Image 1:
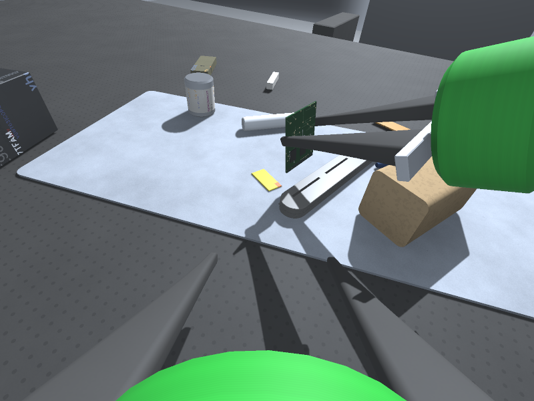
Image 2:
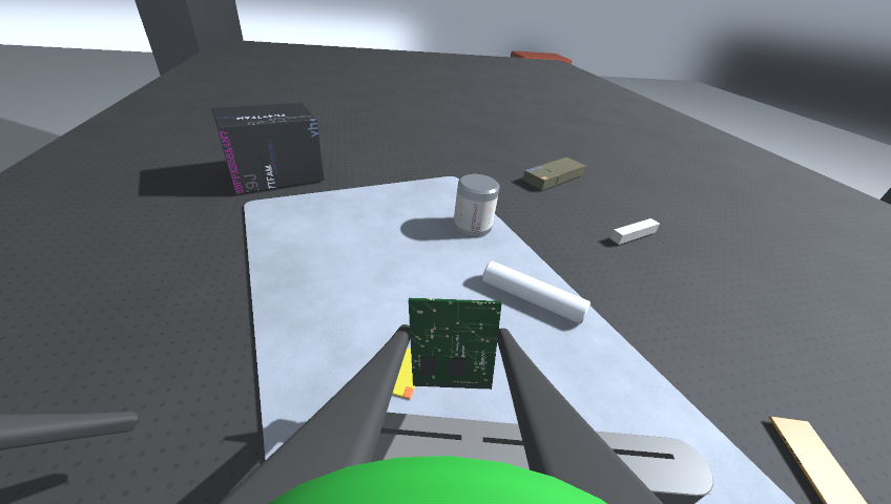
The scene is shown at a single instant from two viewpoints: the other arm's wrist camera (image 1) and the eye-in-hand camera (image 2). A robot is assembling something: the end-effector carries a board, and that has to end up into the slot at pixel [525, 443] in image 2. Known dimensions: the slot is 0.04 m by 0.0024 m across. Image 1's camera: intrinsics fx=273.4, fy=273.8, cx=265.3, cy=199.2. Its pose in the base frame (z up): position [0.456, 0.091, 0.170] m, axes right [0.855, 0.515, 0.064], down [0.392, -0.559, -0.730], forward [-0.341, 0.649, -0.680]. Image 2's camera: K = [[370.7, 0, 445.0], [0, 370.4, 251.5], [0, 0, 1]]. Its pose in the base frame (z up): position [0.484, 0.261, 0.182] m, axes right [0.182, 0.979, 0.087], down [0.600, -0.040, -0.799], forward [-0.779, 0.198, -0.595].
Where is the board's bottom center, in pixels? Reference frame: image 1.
(299,163)

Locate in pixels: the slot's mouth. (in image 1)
(336,165)

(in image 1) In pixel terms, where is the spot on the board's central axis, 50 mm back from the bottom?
(301,114)

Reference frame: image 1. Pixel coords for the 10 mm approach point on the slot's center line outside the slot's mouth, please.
(339,157)

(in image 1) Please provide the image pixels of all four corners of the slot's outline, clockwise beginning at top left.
(324,172), (346,157), (348,158), (326,173)

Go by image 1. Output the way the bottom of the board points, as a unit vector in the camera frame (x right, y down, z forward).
[0.05, 0.73, 0.68]

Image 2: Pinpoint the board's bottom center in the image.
(452,386)

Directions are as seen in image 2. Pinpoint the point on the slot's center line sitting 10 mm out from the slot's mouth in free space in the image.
(530,432)

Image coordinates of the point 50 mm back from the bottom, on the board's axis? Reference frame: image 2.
(454,309)

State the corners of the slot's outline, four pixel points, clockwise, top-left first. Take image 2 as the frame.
(482,436), (567,444), (568,449), (482,442)

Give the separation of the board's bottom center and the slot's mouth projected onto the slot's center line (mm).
7 mm

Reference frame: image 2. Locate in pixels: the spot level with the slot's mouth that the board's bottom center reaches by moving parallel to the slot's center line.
(450,394)

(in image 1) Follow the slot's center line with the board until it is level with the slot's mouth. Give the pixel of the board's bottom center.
(298,169)

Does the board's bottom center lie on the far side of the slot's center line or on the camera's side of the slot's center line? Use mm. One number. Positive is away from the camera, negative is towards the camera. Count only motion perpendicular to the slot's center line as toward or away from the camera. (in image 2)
10

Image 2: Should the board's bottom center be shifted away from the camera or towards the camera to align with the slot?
towards

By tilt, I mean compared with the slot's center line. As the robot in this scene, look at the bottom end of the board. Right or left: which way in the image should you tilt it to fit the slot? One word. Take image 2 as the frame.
left

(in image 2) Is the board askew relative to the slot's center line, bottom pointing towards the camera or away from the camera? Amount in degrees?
towards, 3°

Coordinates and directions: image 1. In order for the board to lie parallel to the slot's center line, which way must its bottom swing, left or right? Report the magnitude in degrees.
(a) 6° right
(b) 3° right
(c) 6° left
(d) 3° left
c

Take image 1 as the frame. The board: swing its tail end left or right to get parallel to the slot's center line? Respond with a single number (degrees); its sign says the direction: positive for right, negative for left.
6
